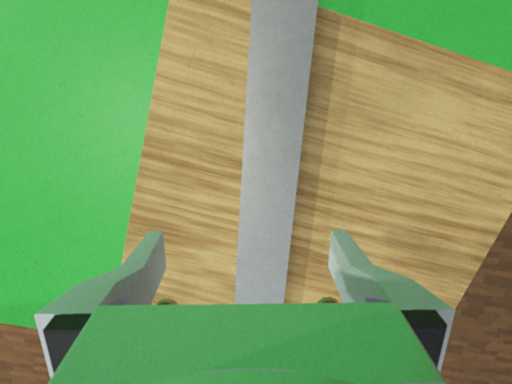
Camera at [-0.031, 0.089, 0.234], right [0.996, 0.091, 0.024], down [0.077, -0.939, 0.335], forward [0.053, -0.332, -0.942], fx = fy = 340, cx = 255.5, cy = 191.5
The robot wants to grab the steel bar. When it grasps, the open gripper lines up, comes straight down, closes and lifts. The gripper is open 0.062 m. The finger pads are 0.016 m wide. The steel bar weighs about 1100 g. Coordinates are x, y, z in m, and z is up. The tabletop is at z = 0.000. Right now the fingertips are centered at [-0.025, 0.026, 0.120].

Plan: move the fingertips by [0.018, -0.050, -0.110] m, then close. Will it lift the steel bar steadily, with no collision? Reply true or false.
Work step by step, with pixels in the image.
Open fingertips: [223, 237] and [308, 237]
Their height above the table: 0.011 m
Way in: clear.
The fingers overlap it by 0.005 m from their tips.
Width at the pads: 0.038 m
Once gripped, the pads press on it head-on.
Weight: about 1100 g
Center of mass: [267, 193], 0.033 m horizontally from the middle of where it's gripped
That's more twist than the pads can resist.
Answer: false

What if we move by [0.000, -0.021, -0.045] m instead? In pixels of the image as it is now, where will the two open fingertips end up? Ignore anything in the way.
[184, 242] and [303, 241]

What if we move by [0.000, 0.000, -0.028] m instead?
[178, 219] and [315, 218]

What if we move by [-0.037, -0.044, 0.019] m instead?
[48, 377] and [222, 375]

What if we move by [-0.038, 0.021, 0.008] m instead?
[43, 197] and [233, 197]

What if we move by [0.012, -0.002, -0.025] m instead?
[205, 228] and [342, 227]

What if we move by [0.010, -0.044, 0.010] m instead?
[183, 363] and [341, 361]

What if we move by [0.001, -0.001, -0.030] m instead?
[181, 220] and [316, 219]
